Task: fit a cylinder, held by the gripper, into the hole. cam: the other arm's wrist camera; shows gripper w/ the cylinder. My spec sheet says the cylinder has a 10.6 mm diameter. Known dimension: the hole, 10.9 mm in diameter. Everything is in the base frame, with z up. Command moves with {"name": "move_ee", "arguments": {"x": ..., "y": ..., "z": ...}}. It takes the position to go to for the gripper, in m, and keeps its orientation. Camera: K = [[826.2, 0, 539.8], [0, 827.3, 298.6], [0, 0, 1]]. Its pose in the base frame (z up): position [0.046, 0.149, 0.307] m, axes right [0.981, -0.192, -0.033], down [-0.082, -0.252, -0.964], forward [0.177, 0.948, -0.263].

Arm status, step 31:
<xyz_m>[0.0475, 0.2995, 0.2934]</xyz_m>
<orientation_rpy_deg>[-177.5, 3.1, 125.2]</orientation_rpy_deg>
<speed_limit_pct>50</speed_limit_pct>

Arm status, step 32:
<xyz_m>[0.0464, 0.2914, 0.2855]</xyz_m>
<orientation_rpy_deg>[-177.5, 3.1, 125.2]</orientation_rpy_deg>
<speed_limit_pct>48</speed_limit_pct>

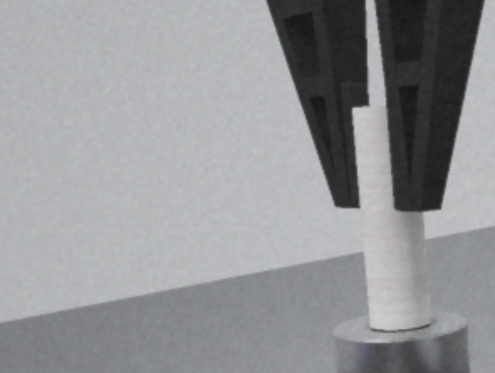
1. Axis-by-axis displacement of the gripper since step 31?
[-0.0011, -0.0081, -0.0079]
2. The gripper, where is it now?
[0.0464, 0.2914, 0.2855]
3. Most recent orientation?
[-177.5, 3.1, 125.2]
